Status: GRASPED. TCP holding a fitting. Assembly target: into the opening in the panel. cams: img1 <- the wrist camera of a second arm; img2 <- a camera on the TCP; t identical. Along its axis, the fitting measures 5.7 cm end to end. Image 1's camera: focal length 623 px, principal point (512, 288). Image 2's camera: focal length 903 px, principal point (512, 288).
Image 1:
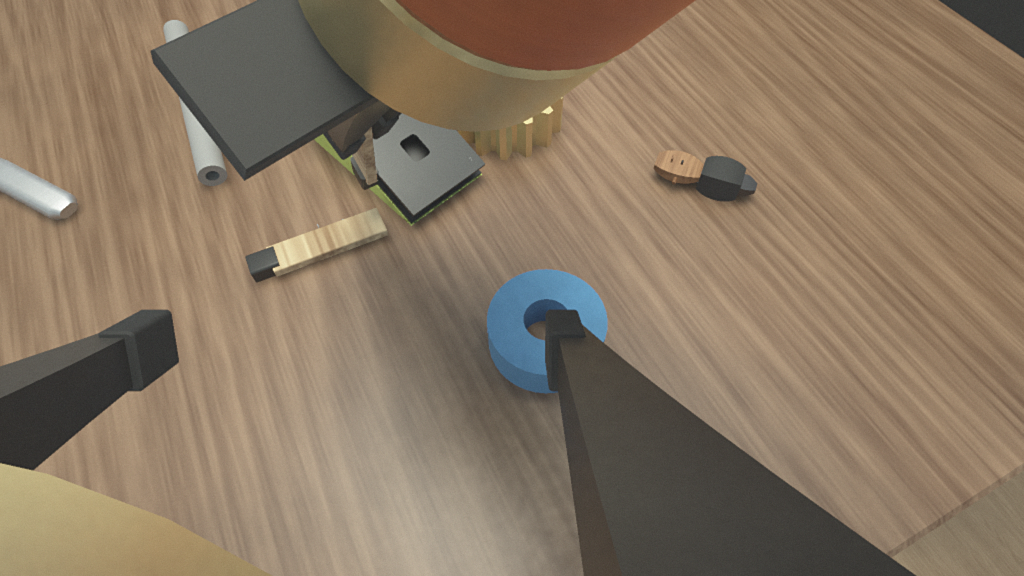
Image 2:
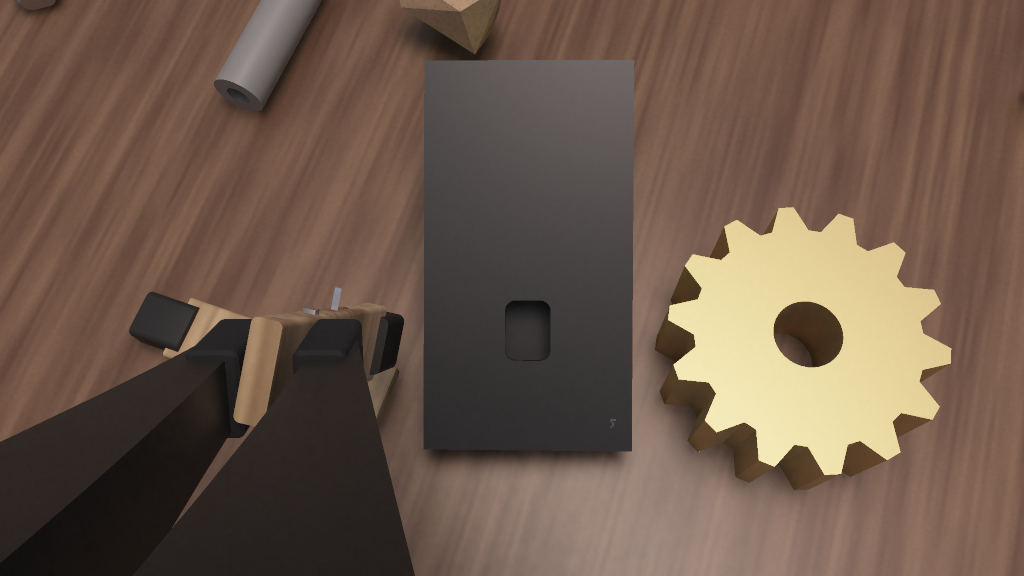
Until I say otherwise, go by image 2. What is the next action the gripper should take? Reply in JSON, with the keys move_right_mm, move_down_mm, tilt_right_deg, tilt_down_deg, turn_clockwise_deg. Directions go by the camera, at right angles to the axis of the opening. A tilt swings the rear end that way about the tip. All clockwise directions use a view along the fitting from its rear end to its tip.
{"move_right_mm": 27.6, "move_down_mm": -1.1, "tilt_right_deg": 6, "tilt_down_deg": 0, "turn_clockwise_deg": -11}
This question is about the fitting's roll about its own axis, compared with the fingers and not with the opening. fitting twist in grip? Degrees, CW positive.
+12°
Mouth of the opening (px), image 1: (415, 147)
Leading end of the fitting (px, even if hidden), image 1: (366, 176)
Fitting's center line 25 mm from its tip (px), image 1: (362, 150)
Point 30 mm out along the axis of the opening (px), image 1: (422, 110)
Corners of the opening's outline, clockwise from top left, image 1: (398, 142), (414, 132), (431, 152), (415, 163)
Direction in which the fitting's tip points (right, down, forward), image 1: [-0.17, 0.21, 0.96]
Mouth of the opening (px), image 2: (527, 330)
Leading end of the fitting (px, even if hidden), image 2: (382, 338)
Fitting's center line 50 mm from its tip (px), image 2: (278, 366)
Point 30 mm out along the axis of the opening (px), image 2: (525, 342)
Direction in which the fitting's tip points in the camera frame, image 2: [0.14, -0.02, 0.99]
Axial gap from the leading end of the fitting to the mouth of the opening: 7.0 mm
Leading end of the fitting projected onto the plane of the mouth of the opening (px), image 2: (388, 335)
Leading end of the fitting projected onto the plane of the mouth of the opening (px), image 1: (365, 184)
